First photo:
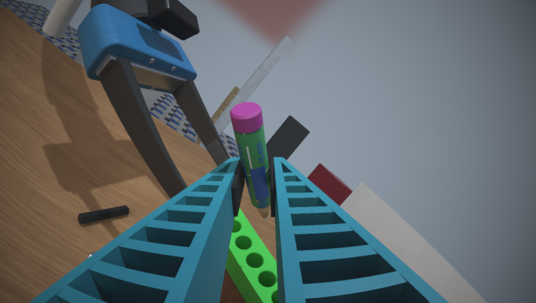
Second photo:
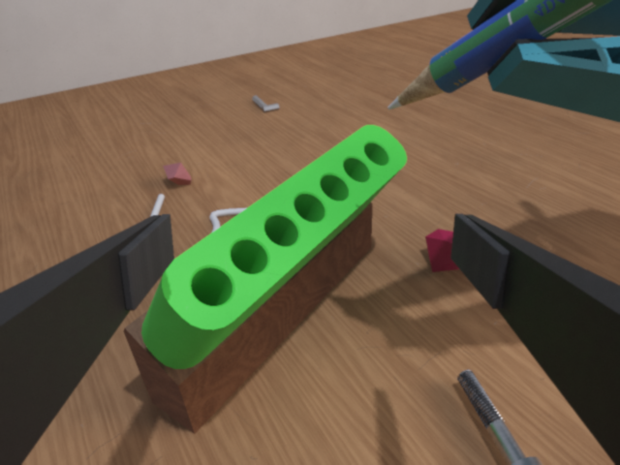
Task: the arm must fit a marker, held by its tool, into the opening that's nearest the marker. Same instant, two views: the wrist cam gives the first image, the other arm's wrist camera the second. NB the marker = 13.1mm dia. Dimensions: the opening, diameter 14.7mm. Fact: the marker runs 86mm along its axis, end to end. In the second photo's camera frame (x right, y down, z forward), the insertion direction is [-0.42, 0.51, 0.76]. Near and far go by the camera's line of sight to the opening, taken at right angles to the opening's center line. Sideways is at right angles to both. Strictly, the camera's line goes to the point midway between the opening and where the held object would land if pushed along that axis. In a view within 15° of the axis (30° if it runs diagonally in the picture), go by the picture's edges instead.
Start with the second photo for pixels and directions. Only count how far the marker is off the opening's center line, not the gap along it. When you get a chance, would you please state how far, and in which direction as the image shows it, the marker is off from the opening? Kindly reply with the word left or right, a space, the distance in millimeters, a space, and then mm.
left 2 mm

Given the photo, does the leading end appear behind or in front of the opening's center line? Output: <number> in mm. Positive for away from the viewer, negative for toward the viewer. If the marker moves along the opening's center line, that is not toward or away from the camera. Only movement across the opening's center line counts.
-3

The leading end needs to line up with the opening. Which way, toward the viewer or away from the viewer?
Away

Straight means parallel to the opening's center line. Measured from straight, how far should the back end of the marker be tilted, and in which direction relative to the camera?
6°, away from the camera

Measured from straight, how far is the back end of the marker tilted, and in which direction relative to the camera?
6°, toward the camera

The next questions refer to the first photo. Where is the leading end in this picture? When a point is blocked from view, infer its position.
(266, 220)

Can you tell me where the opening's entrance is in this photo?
(254, 259)

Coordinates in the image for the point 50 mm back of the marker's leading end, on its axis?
(256, 169)

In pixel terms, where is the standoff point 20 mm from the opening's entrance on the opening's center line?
(258, 248)

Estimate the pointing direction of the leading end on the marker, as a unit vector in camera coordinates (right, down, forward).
[0.09, 0.75, 0.66]

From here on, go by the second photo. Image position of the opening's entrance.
(335, 186)

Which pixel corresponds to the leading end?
(389, 108)

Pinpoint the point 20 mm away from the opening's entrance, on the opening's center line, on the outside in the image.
(357, 159)

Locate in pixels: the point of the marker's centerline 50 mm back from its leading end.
(513, 31)

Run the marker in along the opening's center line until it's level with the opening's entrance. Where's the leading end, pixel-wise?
(328, 187)

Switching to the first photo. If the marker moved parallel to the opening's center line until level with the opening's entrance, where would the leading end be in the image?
(254, 255)

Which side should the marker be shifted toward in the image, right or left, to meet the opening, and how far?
Right, 1 mm

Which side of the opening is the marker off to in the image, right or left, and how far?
Left, 1 mm

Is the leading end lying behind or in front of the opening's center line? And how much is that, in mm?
Behind, 4 mm

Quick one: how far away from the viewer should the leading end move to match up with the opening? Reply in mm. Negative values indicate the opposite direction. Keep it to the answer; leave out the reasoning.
-4
